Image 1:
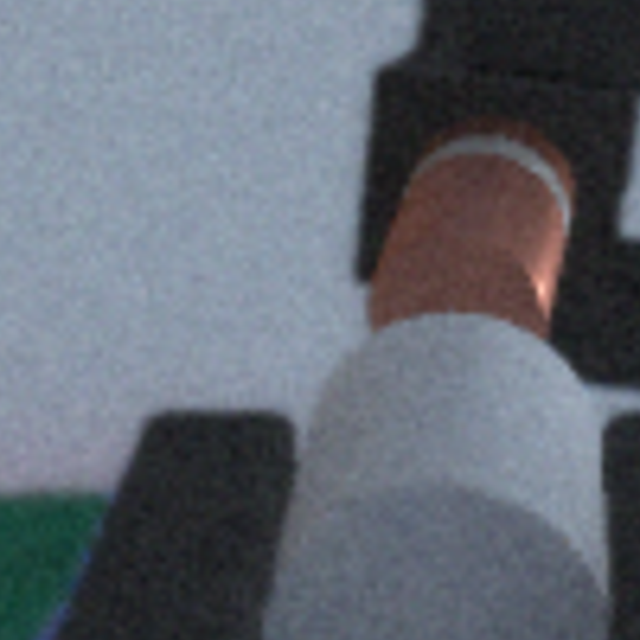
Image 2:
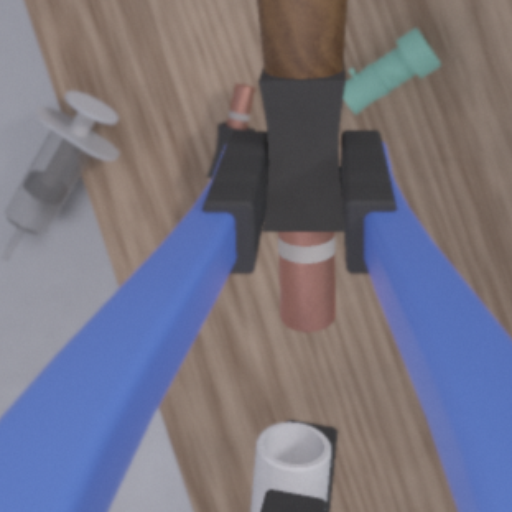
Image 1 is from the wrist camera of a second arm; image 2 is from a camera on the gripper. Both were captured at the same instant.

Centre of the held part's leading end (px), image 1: (455, 315)
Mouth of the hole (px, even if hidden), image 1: (453, 452)
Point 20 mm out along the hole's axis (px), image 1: (463, 332)
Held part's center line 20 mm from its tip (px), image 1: (491, 196)
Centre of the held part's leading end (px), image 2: (308, 317)
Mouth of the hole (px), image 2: (294, 444)
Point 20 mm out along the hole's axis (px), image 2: (303, 341)
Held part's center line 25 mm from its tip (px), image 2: (305, 186)
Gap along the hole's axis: 24.4 mm
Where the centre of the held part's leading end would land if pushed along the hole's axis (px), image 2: (296, 442)
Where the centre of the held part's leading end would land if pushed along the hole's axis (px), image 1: (441, 459)
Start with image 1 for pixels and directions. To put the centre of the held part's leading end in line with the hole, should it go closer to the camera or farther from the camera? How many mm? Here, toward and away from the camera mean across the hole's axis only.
0.4 mm closer
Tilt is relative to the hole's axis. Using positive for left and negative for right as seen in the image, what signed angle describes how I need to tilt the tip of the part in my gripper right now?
-4°
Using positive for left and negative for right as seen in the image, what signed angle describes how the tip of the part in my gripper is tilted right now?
4°
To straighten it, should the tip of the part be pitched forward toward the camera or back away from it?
The tip should be pitched forward toward the camera.
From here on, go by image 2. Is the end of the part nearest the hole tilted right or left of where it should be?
right
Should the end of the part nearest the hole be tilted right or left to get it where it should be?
left
